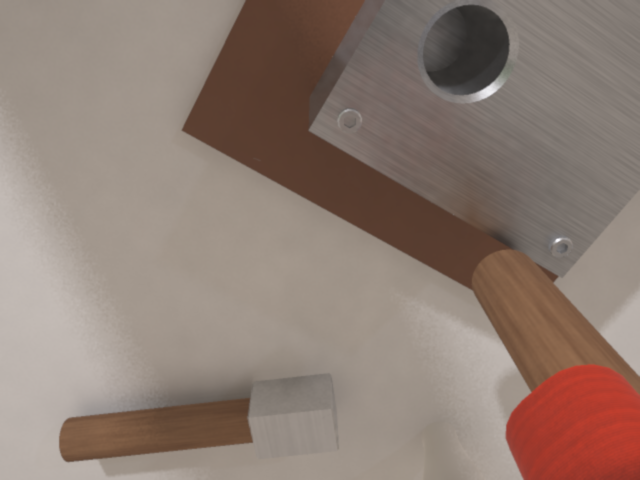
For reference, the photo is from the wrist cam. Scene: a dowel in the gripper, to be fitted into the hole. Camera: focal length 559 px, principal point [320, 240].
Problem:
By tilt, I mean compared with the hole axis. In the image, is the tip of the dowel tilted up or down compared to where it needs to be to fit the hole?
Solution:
down

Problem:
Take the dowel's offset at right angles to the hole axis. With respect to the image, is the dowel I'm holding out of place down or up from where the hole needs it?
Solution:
down

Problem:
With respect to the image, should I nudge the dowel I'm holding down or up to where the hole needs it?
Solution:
up

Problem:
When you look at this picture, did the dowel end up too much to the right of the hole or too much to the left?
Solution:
right
